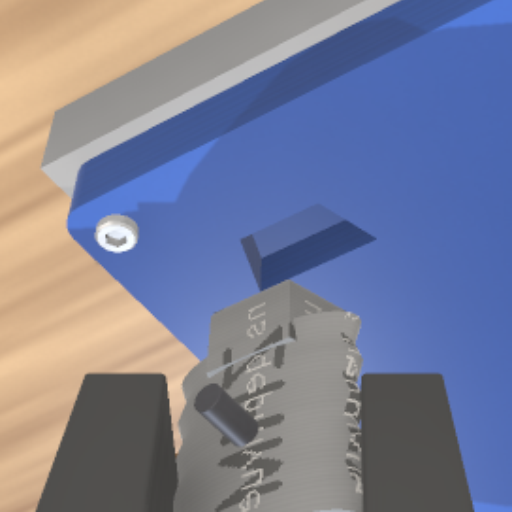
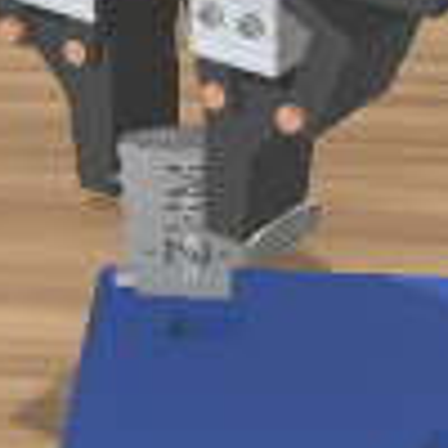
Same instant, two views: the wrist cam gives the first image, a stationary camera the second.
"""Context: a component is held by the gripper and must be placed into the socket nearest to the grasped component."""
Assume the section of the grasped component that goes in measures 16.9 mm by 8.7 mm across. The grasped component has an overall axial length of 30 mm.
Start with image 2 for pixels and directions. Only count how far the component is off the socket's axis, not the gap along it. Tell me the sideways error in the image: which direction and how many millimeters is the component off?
Left, 4.4 mm
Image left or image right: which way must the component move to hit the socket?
Image right
